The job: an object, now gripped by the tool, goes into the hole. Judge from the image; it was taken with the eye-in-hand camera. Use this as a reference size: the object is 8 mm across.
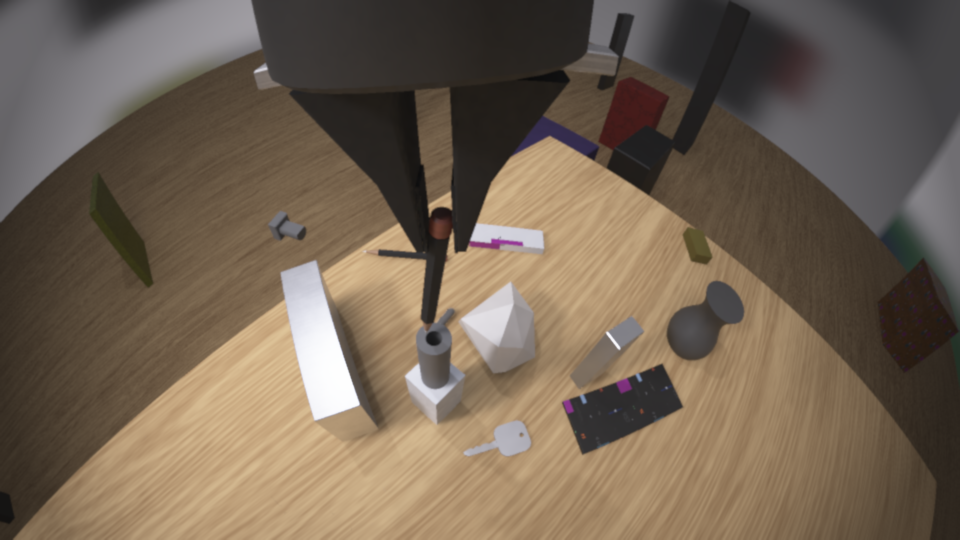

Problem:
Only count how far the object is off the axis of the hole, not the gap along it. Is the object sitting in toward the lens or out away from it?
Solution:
out

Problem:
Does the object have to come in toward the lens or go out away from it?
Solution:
in

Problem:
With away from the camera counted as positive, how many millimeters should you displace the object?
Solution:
-3 mm

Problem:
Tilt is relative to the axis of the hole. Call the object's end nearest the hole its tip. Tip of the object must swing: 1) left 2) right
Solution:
2

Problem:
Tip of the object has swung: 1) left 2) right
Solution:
1

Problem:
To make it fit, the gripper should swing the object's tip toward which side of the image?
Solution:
Right

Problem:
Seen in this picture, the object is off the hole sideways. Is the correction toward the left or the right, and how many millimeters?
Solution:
Toward the right, 4 mm

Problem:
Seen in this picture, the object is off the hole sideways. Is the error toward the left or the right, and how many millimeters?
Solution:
Toward the left, 4 mm

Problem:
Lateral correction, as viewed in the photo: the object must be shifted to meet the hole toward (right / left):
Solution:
Right

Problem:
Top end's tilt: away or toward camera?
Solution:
toward

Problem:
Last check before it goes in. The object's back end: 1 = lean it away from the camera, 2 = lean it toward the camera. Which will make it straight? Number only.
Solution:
1

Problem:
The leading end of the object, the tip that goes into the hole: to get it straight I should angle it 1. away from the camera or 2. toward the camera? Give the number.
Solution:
2
